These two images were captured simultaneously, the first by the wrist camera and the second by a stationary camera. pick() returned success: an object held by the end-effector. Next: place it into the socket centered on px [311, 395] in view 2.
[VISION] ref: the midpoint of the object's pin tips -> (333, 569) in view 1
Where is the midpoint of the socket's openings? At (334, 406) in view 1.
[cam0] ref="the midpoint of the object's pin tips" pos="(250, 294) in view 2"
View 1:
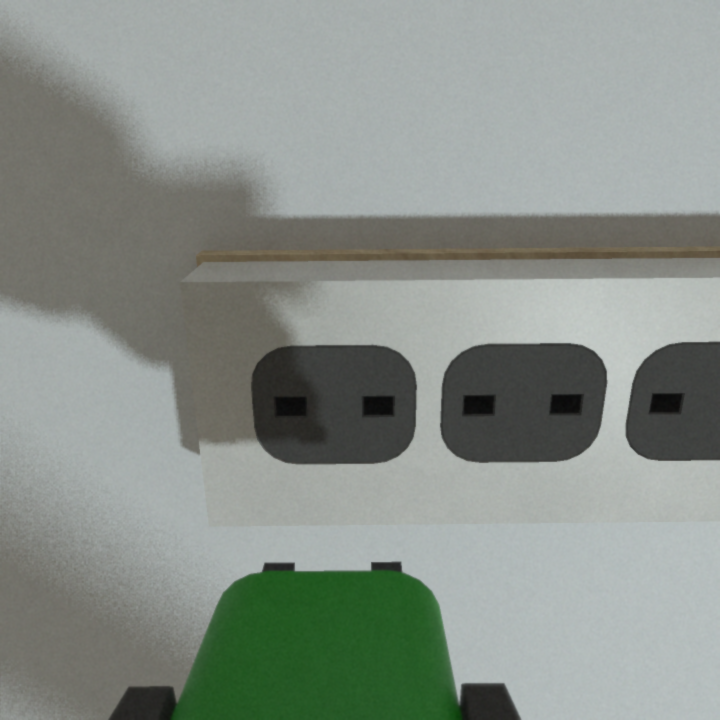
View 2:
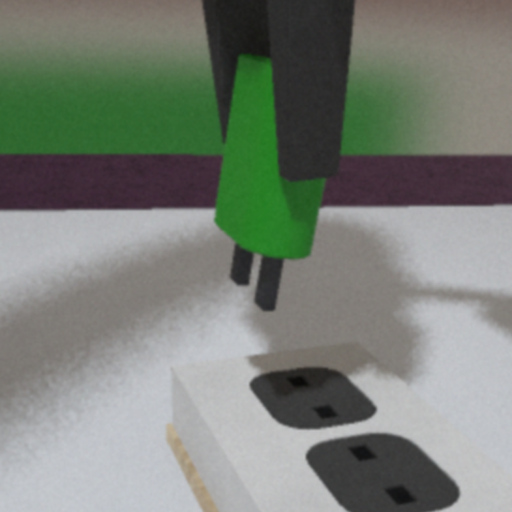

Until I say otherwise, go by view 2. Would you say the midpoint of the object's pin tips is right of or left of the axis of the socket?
Left

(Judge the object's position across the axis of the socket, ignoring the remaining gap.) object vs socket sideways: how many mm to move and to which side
18.8 mm, right

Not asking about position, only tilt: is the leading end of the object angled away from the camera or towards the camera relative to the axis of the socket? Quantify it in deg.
4° towards

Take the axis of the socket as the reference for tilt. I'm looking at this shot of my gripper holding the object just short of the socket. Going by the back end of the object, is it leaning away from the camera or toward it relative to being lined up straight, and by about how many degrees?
Away from the camera, 4°

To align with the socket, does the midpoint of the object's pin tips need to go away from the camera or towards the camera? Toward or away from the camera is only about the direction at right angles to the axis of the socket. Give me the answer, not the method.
Away

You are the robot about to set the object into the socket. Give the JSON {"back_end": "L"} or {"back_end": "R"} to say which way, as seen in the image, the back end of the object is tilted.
{"back_end": "R"}

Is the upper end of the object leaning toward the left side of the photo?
No
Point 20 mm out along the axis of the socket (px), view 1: (330, 446)
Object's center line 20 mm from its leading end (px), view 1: (327, 631)
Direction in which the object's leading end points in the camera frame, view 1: [0.00, -0.20, 0.98]
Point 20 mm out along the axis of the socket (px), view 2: (314, 336)
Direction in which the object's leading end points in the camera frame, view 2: [-0.19, 0.93, 0.31]
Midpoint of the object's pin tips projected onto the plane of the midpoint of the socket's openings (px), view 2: (249, 406)
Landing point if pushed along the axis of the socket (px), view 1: (339, 477)
